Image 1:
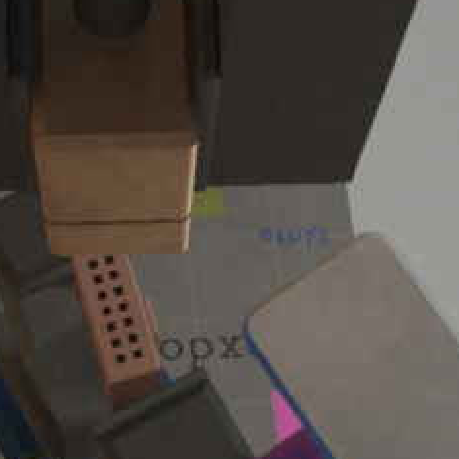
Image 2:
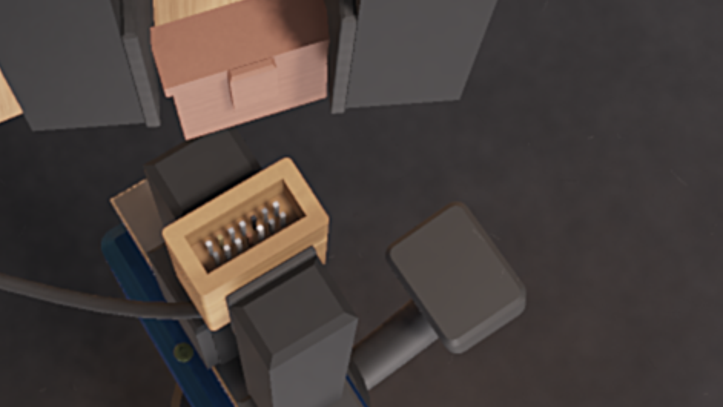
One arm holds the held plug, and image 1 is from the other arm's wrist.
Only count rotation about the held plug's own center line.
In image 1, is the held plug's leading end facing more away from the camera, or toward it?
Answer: toward

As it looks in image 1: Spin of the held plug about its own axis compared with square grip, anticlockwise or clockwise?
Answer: clockwise

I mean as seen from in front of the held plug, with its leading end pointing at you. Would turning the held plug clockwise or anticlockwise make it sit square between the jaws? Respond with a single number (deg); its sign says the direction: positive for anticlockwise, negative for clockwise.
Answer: 13

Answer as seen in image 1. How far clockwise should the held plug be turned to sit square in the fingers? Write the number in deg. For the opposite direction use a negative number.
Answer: -13
